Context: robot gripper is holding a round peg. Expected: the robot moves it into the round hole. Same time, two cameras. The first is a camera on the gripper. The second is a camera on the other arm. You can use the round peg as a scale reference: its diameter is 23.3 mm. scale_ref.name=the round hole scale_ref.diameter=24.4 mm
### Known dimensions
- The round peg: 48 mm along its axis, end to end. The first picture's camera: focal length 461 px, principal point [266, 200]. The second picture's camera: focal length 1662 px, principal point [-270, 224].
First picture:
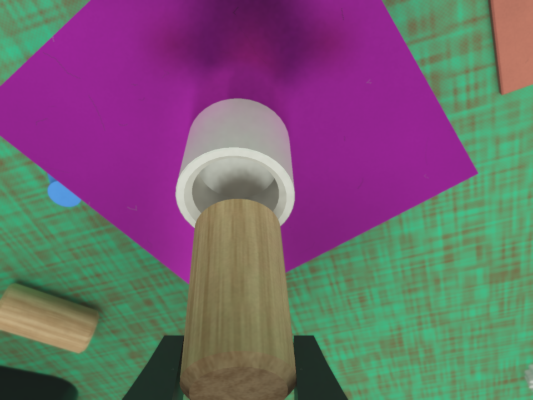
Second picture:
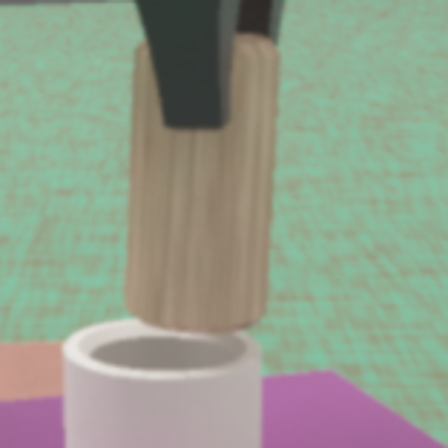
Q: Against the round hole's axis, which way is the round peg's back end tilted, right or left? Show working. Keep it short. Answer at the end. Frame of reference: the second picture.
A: Tip at [194, 318]
30 mm back along its center line: [202, 144]
If it were straight, that would be at [194, 145]
The difference has a component of 8.3 px right
At about 6.26 px/mm, that's 8.3 / 6.26 = 1.3 mm
Its back end leans asin(1.3 / 30) = 2° that way, so its tip points left
Final answer: Right
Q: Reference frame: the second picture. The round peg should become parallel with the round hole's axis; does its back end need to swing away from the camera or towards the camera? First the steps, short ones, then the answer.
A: If it were straight, the round peg would be seen about 73° from end-on
It's seen about 75° from end-on
Its back end leans 75 - 73 = 2° away from the camera, so its tip points towards the camera
Final answer: Towards
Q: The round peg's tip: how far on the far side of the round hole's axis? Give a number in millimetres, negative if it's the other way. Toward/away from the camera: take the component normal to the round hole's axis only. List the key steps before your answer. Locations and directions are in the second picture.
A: The second picture: tip at [194, 318], round hole at [161, 345]
The first picture: tip at [237, 226], round hole at [235, 199]
Let g be the gap along the axis, d the offset away from the second picture's camera, and s the offset to the right in the second picture
s ≈ 5.5 mm
In the second picture it looks 4.6 mm out along the axis: 0.95 g + 0.3 d = 4.6
In the first picture it looks 1.1 mm across the axis (right is positive): 0.93 d + 0.37 s = 1.1
Solving: g = 5.2 mm, d = -1.0 mm
Final answer: -1.0
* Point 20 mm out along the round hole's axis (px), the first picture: [232, 249]
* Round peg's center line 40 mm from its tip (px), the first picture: [238, 358]
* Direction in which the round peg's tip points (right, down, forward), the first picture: [-0.05, -0.64, 0.77]
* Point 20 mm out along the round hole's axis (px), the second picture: [160, 232]
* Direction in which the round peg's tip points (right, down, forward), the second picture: [0.02, 0.98, 0.21]
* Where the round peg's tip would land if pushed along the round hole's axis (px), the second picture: [194, 348]
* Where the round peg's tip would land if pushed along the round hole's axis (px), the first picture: [238, 214]
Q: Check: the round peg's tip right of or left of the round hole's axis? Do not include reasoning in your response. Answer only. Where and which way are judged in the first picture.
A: Right
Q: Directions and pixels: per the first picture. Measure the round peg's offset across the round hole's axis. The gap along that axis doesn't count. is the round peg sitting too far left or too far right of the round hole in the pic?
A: too far right
